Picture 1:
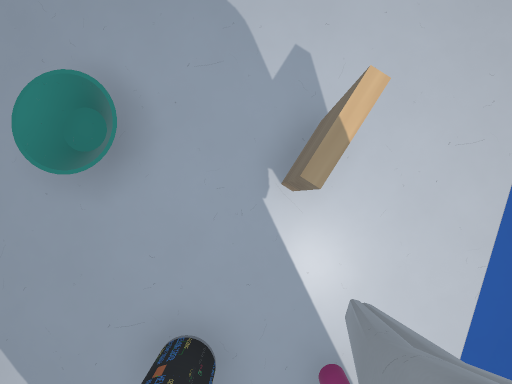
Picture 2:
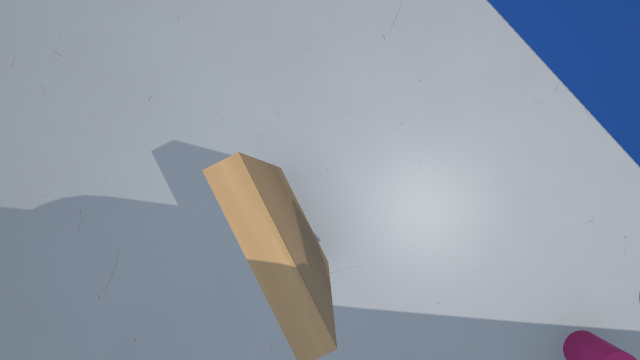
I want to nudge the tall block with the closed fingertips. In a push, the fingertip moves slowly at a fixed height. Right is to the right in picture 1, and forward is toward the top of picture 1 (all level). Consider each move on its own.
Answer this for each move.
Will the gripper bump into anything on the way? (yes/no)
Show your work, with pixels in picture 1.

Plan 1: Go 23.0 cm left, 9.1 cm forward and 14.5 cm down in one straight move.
Path of the gripper's tip: (357, 311) to (39, 144)
Height above the table: 16.2 cm to 1.7 cm
After 27.0 cm, a finger hits the bowl at (40, 152).
Answer: yes

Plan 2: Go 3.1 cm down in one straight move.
Path of the gripper's tip: (357, 311) to (339, 289)
Height above the table: 16.2 cm to 13.2 cm
Nothing is in the way.
Answer: no

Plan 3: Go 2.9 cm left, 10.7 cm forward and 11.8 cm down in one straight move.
Path of the gripper's tip: (357, 311) to (273, 119)
Height above the table: 16.2 cm to 4.5 cm
After 7.0 cm, a finger hits the tall block at (320, 188).
Answer: yes
